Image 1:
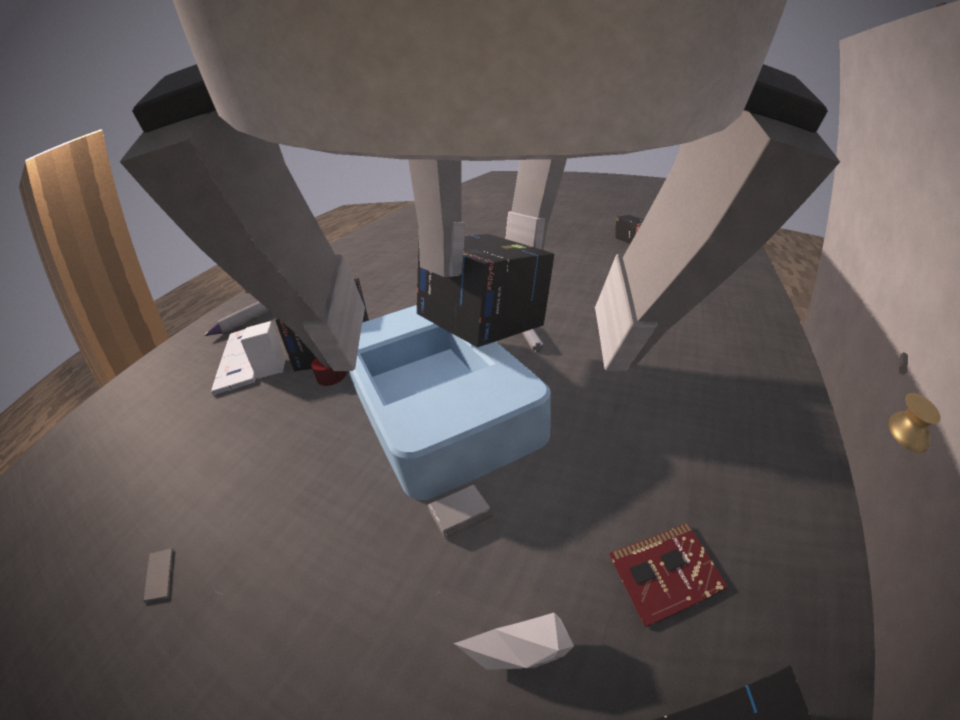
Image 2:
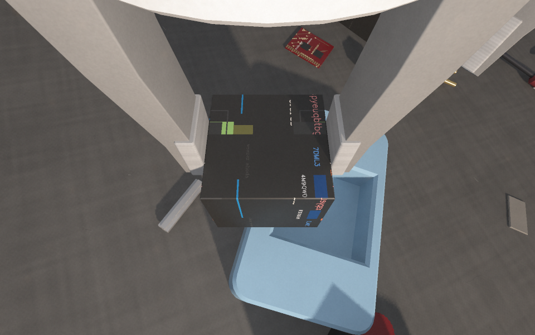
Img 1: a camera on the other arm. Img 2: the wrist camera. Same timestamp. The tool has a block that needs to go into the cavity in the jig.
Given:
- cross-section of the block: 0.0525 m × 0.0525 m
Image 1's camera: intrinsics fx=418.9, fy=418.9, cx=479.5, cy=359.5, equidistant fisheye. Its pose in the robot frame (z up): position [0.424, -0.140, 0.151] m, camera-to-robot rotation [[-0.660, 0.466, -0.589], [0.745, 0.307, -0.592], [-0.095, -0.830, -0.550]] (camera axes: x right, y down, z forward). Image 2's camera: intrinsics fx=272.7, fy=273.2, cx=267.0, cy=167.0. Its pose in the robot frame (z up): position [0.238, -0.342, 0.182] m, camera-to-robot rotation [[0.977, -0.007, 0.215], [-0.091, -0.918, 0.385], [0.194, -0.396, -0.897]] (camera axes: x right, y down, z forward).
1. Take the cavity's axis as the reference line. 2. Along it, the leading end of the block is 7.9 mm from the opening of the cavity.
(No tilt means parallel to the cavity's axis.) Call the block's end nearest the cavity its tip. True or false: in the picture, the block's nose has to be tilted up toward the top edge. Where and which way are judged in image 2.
True

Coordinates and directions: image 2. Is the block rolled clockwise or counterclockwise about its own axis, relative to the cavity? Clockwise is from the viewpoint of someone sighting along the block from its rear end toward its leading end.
Counterclockwise

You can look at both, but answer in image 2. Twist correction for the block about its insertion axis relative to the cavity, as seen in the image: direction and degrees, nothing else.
clockwise 15°

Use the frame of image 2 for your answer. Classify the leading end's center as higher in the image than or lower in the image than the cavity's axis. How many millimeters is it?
Higher, 7.4 mm

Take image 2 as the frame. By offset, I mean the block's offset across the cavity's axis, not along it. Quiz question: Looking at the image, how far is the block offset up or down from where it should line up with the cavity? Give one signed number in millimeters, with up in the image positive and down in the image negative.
+7.4 mm

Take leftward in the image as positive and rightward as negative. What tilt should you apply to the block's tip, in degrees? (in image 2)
11°
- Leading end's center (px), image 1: [480, 319]
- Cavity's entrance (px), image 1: [419, 356]
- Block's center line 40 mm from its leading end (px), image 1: [486, 252]
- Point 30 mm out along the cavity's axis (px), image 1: [410, 308]
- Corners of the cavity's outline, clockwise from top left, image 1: [359, 351], [445, 321], [490, 363], [386, 402]
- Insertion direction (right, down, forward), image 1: [0.10, 0.83, 0.55]
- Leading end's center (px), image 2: [267, 181]
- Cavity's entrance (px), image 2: [328, 202]
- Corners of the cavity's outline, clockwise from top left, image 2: [294, 148], [375, 176], [366, 263], [272, 233]
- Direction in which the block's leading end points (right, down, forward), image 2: [0.00, 0.45, 0.89]
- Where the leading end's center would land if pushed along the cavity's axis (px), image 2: [264, 186]
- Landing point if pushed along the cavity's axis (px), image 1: [481, 331]

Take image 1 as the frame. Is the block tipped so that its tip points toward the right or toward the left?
Its tip points toward the left.

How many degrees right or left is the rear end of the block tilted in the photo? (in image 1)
11° right.
